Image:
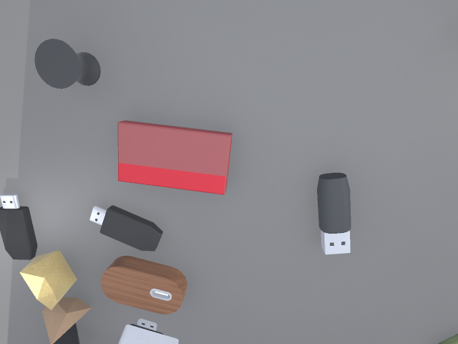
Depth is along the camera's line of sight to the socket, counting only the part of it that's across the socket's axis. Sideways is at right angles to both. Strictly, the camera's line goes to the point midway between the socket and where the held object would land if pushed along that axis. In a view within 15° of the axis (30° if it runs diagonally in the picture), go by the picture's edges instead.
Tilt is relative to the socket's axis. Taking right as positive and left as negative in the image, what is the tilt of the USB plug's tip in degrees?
-7.4°
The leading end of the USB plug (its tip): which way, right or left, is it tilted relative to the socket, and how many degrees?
Left, 7.4°
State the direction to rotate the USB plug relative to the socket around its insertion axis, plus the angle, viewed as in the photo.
counterclockwise, 10.7°
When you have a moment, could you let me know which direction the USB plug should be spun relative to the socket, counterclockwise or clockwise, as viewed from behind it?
Counterclockwise
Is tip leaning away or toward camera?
away
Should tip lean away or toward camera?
toward
